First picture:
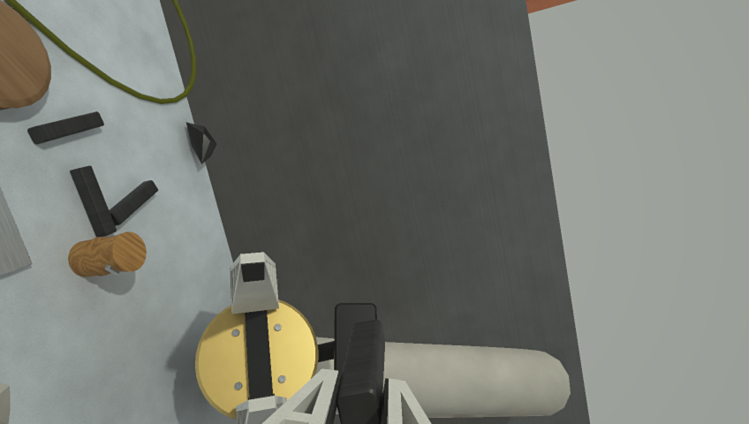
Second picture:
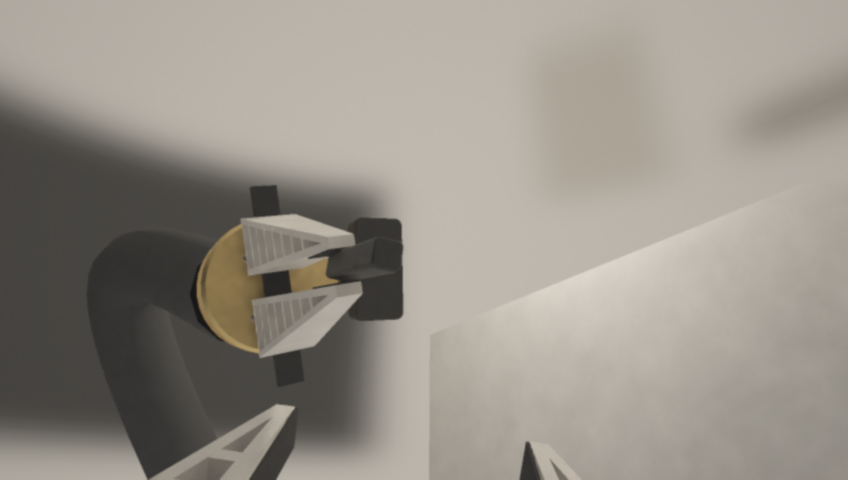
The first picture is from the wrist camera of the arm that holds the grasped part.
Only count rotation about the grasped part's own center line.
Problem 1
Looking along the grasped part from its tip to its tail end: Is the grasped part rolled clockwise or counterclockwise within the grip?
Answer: clockwise

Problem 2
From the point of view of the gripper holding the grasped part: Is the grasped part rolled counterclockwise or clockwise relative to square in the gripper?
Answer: counterclockwise

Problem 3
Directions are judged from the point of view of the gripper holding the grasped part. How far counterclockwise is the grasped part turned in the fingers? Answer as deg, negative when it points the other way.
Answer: +19

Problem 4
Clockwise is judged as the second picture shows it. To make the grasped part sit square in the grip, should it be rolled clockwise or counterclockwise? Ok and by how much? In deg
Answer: counterclockwise, 19°
